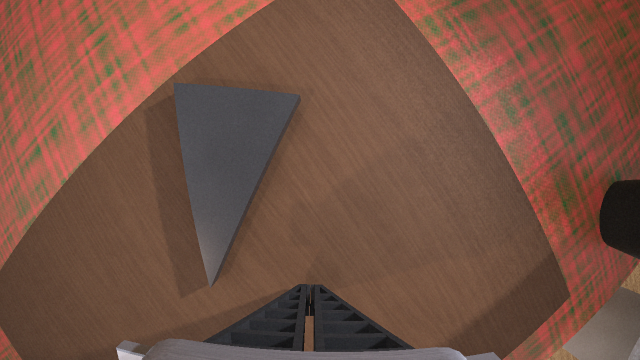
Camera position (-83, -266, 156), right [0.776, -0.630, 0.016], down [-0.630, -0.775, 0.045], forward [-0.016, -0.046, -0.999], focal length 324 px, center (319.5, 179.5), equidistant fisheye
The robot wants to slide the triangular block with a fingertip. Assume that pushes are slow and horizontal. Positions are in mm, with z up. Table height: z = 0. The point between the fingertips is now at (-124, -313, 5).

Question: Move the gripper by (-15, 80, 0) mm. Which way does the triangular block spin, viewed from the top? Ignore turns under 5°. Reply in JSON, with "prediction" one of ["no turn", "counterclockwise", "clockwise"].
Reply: {"prediction": "clockwise"}
